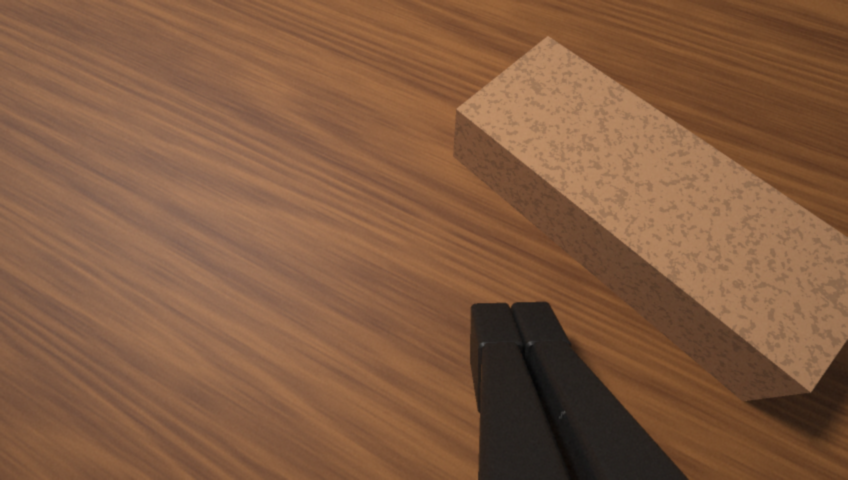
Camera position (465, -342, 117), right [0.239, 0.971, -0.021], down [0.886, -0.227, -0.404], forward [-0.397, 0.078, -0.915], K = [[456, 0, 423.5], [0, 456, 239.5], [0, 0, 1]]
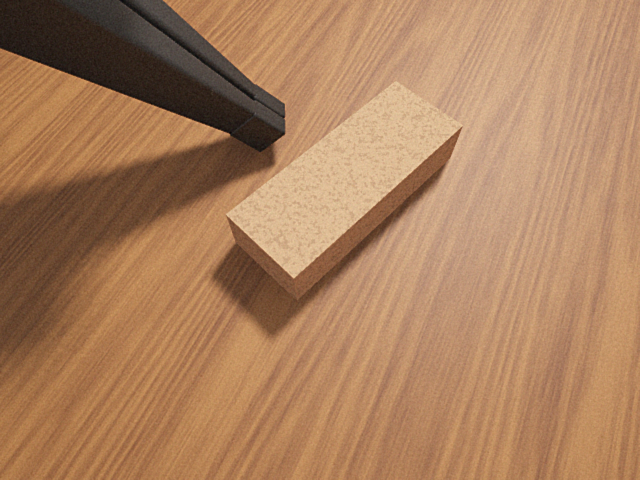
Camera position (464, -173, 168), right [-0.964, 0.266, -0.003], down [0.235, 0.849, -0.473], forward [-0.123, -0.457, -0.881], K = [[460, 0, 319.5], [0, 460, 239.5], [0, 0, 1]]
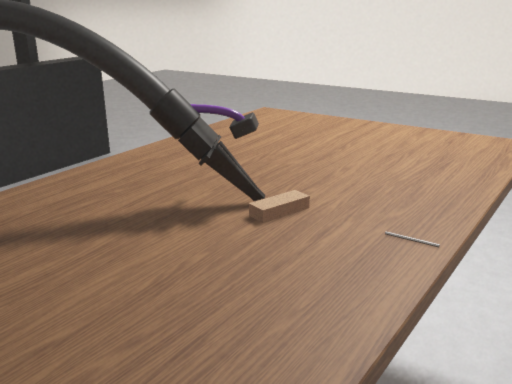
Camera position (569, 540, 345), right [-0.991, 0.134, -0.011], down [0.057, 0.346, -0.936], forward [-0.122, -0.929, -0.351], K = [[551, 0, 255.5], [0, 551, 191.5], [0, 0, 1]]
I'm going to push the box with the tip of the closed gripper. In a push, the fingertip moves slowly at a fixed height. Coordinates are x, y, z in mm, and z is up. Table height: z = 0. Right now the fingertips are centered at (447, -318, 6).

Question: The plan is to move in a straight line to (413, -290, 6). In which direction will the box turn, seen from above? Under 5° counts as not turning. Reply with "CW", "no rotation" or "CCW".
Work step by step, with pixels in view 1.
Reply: The push goes from (508, 334) to (569, 190).
In view 1, it goes mostly up.
The center of mass is at (637, 203). Projected to the push's height, it's at (629, 211).
The push's line passes left of the center of mass.
Pushing up, left of the center of mass, turns it clockwise.
Answer: CW
